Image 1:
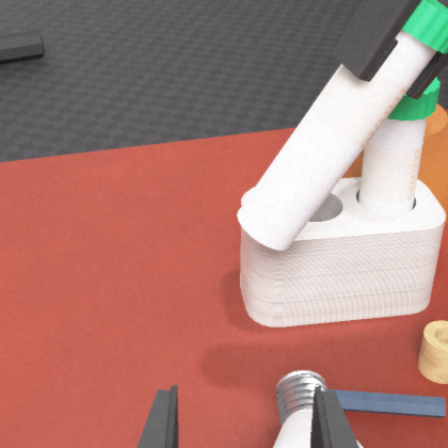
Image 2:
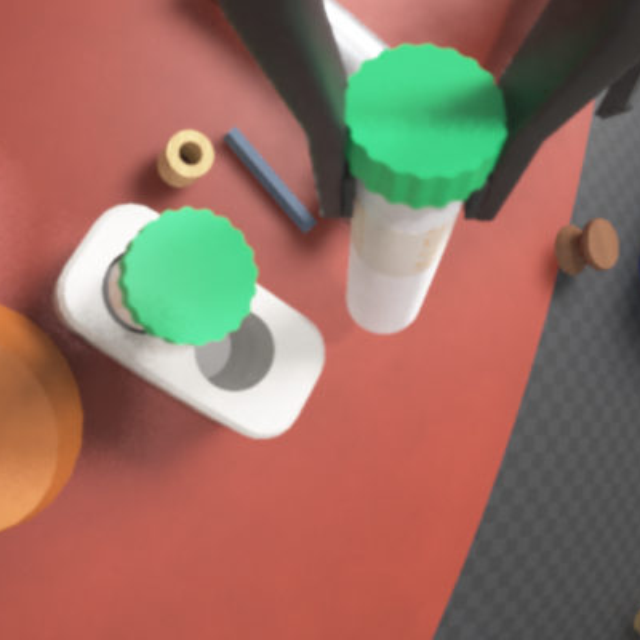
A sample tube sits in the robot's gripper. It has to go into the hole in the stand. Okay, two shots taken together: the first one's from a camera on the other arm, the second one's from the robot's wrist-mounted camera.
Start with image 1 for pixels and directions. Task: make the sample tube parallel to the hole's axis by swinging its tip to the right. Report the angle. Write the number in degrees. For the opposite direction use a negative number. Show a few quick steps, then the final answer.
Tip at (262, 231)
50 mm back along its center line: (348, 111)
If it were straight, that would be at (267, 94)
The difference has a component of 83.1 px to the right
At about 3.31 px/mm, that's 83.1 / 3.31 = 25.1 mm
Its back end leans asin(25.1 / 50) = 30° that way, so its tip points to the left
Answer: 30

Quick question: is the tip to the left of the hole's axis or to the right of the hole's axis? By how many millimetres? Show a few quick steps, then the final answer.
Tip at (262, 231), hole at (312, 204)
Gap along the axis ≈ 12.9 mm
Pushed straight in, it lands at (261, 261)
Its miss has a component of 48.0 px to the left
Scale that way ≈ 2.76 px/mm
Offset = 48.0 / 2.76 = 17.4 mm
Answer: Left, 17.4 mm

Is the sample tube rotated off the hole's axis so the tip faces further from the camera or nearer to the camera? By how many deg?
Nearer, 8°

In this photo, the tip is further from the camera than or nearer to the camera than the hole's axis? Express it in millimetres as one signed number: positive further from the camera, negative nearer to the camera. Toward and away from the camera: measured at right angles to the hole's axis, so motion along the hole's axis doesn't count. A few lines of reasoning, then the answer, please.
Image 1: tip at (262, 231), hole at (312, 204)
Image 2: tip at (383, 299), hole at (235, 349)
Let g be the gap along the axis, d the offset away from image 1's camera, and s the offset to the right in image 1
s ≈ -17.4 mm
In image 1 it looks -10.2 mm out along the axis: 0.84 g + 0.55 d + 0.02 s = -10.2
In image 2 it looks 39.7 mm out along the axis: 0.32 g - 0.61 d - 0.73 s = 39.7
Solving: g = 12.8 mm, d = -37.5 mm
Answer: -37.5
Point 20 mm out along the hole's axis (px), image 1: (316, 159)
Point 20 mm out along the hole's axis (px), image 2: (261, 352)
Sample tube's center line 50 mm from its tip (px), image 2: (401, 221)
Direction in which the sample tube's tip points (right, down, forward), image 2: [-0.01, 0.50, 0.86]
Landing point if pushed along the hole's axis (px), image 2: (360, 301)

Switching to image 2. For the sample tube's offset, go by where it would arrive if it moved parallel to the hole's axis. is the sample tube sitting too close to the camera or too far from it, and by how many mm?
too far from the camera, 39.4 mm

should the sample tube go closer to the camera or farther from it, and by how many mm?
closer to the camera, 39.4 mm
